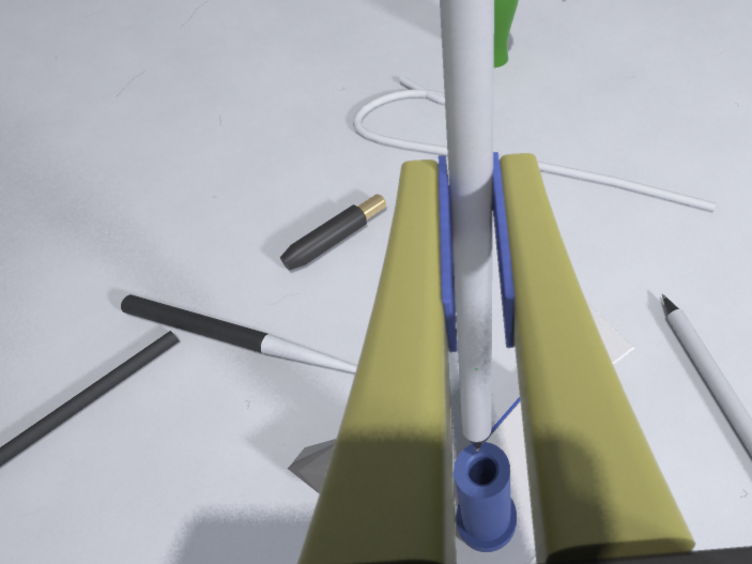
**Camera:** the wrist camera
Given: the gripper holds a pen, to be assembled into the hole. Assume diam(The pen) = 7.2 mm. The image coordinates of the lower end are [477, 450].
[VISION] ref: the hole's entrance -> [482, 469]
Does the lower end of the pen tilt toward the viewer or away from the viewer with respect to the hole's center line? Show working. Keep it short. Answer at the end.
Lower end at [477, 450]
50 mm back along its center line: [474, 329]
If it were straight, that would be at [467, 353]
The difference has a component of 24.3 px away from the viewer
At about 4.31 px/mm, that's 24.3 / 4.31 = 5.6 mm
Its tail end leans asin(5.6 / 50) = 6° that way, so its lower end points toward the viewer
Answer: toward
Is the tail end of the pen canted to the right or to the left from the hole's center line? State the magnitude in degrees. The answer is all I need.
right, 2 deg
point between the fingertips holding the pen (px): [470, 182]
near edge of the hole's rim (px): [483, 483]
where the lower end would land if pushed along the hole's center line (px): [478, 466]
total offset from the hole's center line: 1.2 mm
